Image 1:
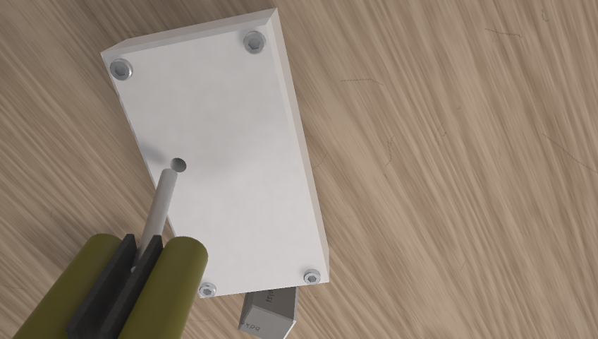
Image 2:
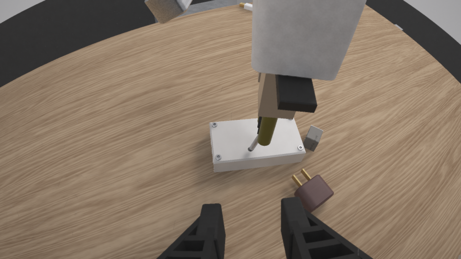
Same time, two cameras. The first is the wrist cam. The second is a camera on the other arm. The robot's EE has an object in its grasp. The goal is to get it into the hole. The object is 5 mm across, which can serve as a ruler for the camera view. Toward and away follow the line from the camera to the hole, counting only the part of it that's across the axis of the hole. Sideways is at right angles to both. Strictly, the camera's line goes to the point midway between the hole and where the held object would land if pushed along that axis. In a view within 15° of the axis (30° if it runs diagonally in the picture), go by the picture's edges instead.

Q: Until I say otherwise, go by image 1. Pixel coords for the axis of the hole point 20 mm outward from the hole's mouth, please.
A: x=157, y=197
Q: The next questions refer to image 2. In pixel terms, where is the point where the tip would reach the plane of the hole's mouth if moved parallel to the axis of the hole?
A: x=251, y=150
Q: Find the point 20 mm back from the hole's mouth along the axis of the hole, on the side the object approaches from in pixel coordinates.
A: x=252, y=138
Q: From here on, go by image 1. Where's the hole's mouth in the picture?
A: x=178, y=165
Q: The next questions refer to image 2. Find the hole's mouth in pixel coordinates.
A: x=250, y=149
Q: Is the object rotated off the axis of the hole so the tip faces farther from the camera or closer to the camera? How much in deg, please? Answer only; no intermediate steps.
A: Closer, 6°
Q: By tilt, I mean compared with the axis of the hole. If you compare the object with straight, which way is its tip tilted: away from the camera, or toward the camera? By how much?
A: Toward the camera, 6 degrees
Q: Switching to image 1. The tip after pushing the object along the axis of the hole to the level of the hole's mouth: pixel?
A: x=173, y=167
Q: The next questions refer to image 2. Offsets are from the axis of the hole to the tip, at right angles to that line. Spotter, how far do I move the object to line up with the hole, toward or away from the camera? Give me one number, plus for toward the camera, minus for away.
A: -1 mm
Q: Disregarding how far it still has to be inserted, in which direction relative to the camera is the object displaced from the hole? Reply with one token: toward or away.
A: toward
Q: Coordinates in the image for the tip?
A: x=251, y=148
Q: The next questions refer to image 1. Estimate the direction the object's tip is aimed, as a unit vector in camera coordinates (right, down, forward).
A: [-0.01, -0.69, 0.73]
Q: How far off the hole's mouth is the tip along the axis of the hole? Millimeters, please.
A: 4 mm
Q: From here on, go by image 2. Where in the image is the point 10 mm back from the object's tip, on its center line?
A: x=255, y=142
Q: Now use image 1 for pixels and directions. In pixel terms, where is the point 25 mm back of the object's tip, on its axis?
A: x=150, y=237
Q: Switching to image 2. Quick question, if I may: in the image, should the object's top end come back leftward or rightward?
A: It should come back 15° leftward.
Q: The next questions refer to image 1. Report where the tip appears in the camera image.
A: x=169, y=174
